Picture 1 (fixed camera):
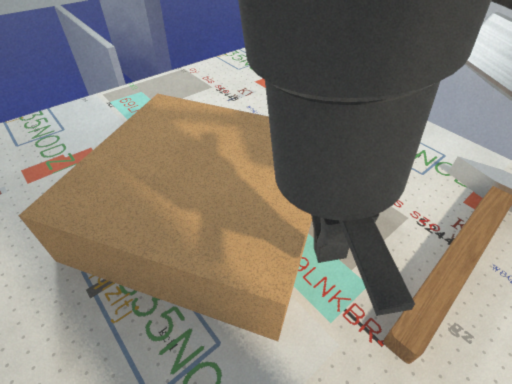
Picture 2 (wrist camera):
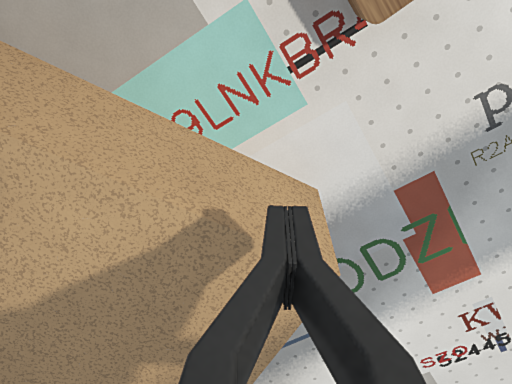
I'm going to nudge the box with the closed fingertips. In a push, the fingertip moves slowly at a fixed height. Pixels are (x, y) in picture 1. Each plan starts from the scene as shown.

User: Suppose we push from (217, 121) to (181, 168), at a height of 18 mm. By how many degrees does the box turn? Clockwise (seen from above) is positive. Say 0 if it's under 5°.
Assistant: -22

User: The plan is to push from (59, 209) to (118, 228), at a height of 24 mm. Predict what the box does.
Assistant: It slides, and turns counterclockwise by about 15° (seen from above).

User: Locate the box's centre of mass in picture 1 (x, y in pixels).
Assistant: (205, 191)
